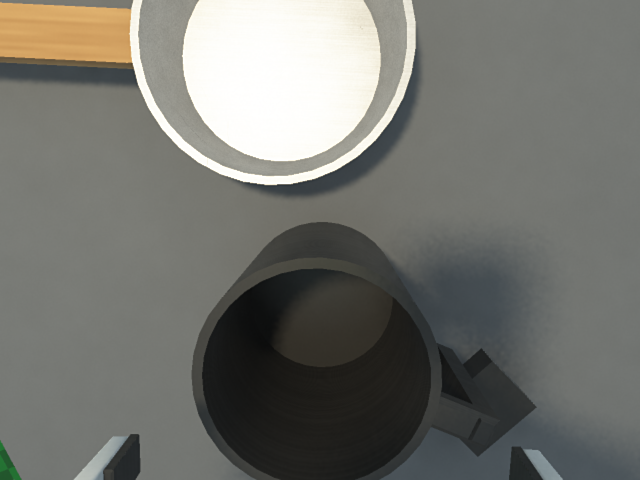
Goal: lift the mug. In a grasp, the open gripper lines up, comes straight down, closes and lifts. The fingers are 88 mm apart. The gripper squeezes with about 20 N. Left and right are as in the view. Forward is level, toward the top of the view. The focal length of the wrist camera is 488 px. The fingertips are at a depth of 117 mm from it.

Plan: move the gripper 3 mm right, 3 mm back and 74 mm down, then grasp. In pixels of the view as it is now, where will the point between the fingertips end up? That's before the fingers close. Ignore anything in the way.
[334, 355]

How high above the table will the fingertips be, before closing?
74 mm

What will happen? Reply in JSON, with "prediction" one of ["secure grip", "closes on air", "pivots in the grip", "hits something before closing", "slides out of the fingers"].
{"prediction": "hits something before closing"}

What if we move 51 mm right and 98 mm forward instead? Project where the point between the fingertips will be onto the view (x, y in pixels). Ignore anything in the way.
[572, 24]

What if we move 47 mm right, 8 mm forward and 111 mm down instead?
[428, 301]
